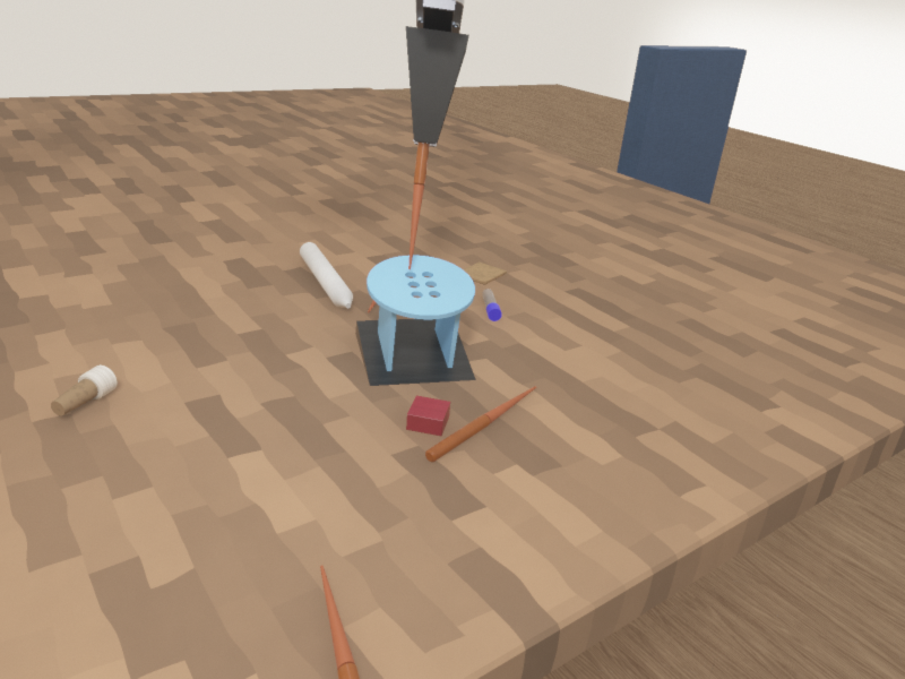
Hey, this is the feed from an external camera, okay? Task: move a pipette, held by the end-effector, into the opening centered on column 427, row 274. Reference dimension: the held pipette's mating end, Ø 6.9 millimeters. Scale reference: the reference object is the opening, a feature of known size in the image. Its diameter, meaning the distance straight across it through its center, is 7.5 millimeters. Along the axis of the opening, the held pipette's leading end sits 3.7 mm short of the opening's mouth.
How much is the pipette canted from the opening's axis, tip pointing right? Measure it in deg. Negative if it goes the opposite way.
0

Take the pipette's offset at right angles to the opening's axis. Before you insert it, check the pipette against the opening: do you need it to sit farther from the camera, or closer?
Farther

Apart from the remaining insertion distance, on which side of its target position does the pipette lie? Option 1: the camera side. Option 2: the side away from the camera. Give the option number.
1

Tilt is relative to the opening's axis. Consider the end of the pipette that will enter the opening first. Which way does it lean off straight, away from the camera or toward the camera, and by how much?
Toward the camera, 30°

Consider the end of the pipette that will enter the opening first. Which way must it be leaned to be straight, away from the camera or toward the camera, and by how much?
Away from the camera, 30°
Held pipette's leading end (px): x=409, y=269
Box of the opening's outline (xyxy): [421, 271, 433, 277]
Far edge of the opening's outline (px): x=427, y=271
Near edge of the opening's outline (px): x=427, y=277
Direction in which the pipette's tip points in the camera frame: [-0.12, 0.99, 0.12]
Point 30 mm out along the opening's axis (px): x=432, y=234
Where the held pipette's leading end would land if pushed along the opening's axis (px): x=409, y=274
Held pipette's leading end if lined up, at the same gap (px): x=428, y=269
